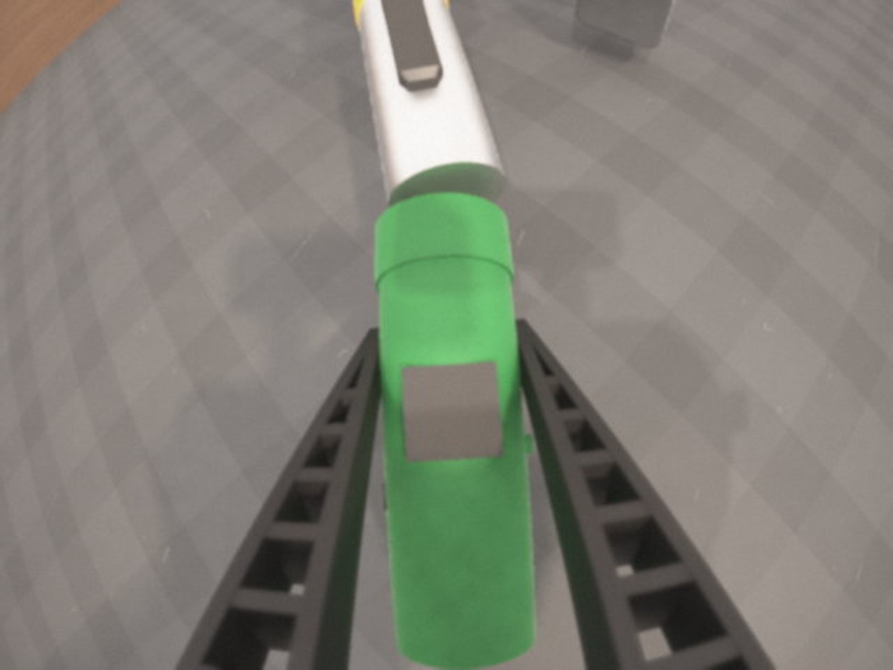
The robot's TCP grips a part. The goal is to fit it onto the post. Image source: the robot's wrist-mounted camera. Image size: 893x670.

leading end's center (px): (441, 228)
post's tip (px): (447, 195)
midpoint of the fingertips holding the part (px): (448, 335)
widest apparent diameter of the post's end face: 120 px
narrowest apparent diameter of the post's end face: 57 px
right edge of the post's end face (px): (506, 183)
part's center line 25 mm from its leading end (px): (447, 335)
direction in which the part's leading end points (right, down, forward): [-0.06, -0.96, 0.26]
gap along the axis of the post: 3.5 mm
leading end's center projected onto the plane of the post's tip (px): (438, 214)
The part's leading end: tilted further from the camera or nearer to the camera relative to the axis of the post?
further
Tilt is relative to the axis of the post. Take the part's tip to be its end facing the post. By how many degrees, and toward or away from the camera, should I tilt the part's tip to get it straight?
5 degrees, toward the camera.
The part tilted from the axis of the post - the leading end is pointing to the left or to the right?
right
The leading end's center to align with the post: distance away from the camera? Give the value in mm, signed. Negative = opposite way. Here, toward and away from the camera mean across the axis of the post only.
-8.1
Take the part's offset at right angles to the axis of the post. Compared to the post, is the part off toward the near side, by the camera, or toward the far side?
Toward the far side, 8.1 mm.
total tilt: 9°
